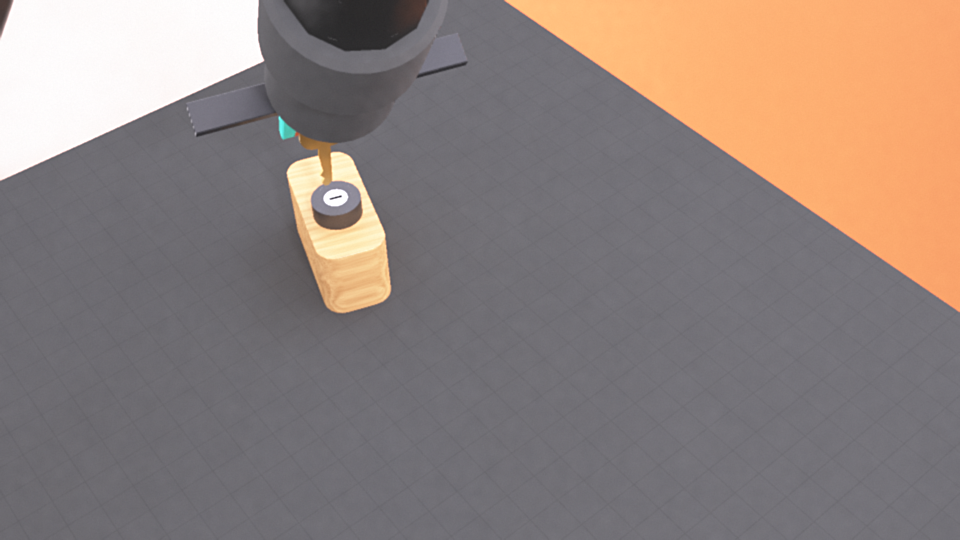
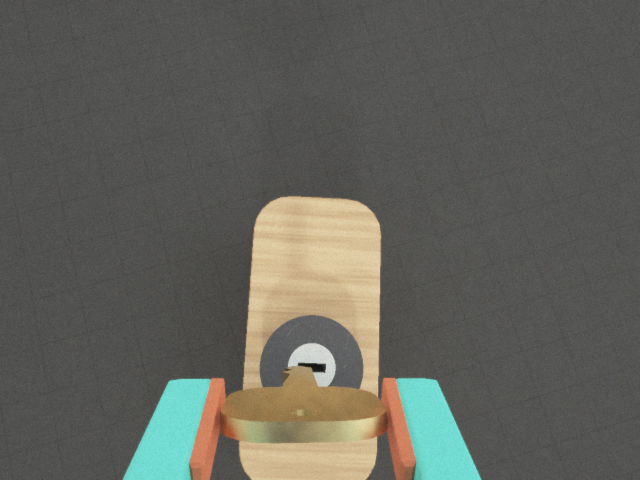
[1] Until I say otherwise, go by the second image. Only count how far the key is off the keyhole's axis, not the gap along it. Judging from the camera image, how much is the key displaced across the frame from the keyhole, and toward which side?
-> 4.0 mm toward the left
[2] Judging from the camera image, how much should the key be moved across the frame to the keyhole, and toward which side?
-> 4.0 mm toward the right
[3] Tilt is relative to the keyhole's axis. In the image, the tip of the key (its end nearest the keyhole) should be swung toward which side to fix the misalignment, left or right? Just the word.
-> right
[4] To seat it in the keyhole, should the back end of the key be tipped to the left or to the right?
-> left
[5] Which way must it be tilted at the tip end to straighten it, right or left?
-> right
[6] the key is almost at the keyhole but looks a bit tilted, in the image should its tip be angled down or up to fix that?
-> its tip should be angled down.
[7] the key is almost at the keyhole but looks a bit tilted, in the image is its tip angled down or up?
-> its tip is angled up.
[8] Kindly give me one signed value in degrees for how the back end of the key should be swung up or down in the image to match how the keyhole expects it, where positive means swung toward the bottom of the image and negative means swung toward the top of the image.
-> -4.7°
